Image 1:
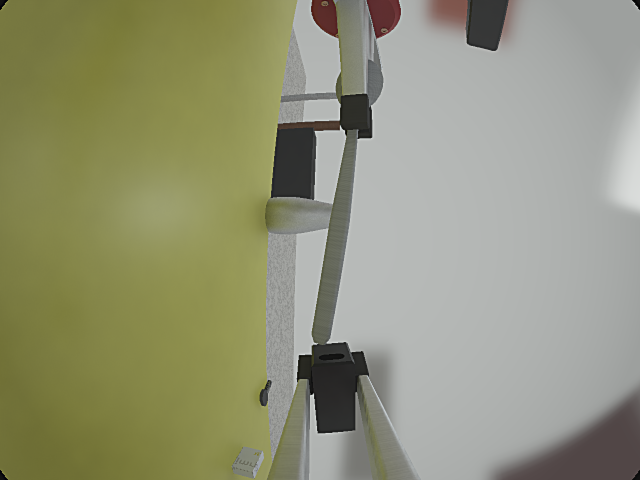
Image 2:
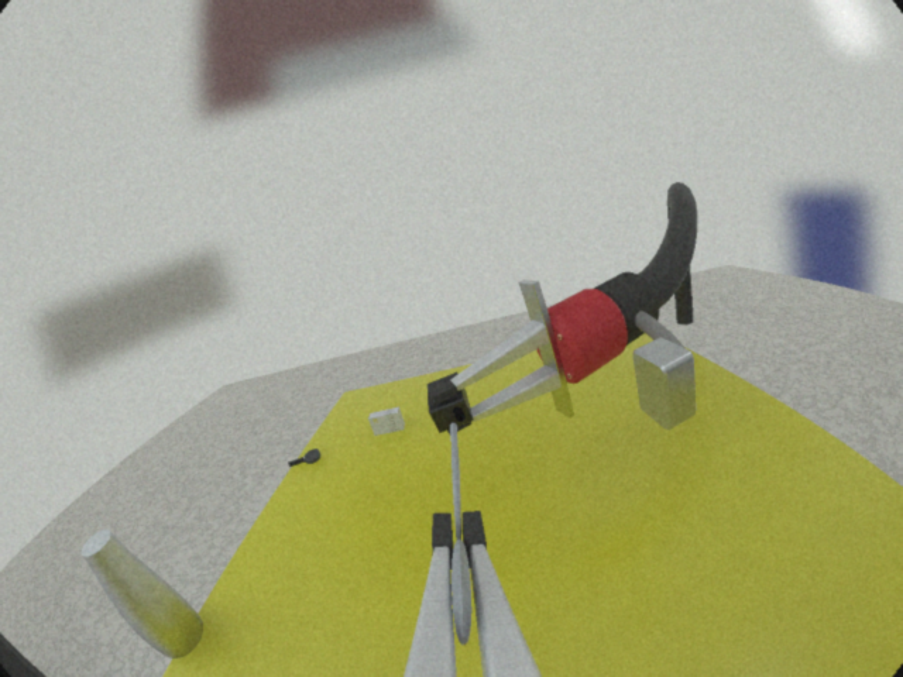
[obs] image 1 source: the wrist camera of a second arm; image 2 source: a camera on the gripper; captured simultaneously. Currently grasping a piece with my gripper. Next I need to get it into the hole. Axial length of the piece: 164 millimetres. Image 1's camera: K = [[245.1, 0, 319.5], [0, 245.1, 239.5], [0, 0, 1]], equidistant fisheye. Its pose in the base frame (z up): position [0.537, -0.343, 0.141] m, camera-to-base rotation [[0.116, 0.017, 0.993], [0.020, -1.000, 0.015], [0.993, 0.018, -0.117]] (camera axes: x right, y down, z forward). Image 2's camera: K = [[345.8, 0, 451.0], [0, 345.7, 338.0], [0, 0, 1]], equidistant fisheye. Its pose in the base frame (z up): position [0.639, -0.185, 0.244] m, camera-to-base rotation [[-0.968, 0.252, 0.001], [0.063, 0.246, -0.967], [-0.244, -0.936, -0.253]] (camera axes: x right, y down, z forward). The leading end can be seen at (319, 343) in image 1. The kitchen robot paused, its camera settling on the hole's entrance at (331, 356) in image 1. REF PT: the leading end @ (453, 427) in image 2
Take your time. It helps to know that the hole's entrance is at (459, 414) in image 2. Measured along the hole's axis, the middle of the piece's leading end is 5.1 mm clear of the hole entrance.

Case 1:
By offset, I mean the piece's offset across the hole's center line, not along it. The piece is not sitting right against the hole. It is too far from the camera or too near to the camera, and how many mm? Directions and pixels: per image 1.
Too far from the camera, by 6.6 mm.

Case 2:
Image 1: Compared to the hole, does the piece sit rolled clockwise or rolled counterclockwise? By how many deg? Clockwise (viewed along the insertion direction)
clockwise, 21 degrees

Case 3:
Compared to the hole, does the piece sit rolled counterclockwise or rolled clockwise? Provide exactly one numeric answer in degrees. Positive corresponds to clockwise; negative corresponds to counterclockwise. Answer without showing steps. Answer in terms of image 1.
21

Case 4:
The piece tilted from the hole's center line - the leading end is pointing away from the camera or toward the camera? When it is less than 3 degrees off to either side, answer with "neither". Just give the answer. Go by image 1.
neither
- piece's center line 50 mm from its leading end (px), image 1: (335, 245)
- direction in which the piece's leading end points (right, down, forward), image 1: [-0.16, 0.99, -0.02]
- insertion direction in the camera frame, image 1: [0.06, 1.00, -0.02]
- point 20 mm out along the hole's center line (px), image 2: (462, 430)
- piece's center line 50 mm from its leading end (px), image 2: (455, 461)
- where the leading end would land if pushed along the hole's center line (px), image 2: (453, 423)
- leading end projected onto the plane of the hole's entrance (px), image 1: (320, 352)

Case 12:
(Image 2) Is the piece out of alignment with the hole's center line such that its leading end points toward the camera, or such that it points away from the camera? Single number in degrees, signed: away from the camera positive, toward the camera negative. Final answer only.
12

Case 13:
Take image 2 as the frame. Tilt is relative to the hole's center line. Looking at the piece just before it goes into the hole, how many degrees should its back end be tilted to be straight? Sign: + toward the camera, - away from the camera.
-12°
